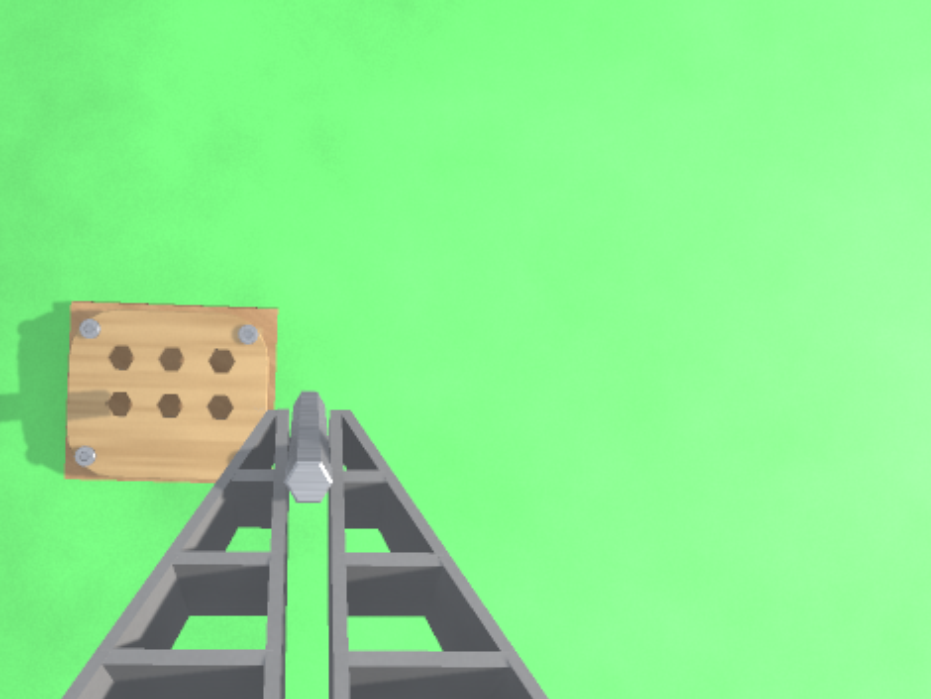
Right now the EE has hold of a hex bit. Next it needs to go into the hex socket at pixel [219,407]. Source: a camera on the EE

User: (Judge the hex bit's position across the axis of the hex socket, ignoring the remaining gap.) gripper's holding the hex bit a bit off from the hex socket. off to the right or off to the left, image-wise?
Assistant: to the right

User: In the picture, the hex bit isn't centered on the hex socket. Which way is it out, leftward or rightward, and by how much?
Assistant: Rightward, 22.0 mm

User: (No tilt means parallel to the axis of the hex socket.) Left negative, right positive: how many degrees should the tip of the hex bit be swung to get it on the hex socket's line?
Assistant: -2°

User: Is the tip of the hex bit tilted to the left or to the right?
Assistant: The tip is tilted to the right.

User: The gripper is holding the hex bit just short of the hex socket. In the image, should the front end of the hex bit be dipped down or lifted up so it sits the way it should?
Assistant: down

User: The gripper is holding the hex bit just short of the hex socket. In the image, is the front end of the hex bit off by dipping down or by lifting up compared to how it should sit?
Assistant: up

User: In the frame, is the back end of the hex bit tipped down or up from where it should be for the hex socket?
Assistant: down

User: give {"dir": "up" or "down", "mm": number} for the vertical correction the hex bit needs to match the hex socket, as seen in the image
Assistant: {"dir": "down", "mm": 2.4}
